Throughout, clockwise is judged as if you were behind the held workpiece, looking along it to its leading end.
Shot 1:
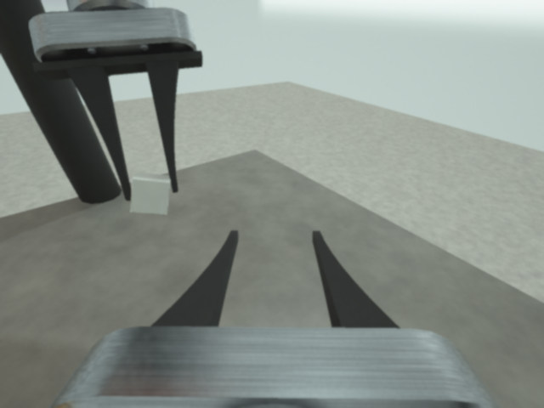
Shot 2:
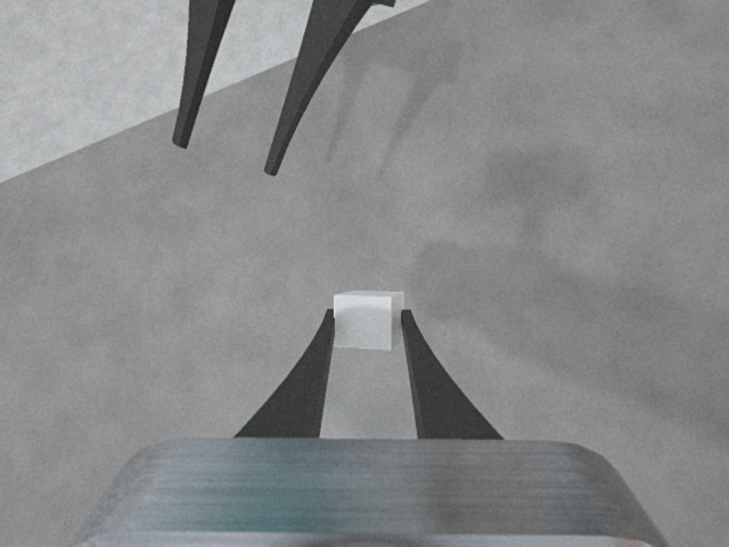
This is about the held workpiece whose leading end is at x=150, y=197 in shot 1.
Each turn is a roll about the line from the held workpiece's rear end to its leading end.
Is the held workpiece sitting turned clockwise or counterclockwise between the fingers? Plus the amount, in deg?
counterclockwise, 17.0°
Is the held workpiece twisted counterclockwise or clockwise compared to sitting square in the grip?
counterclockwise
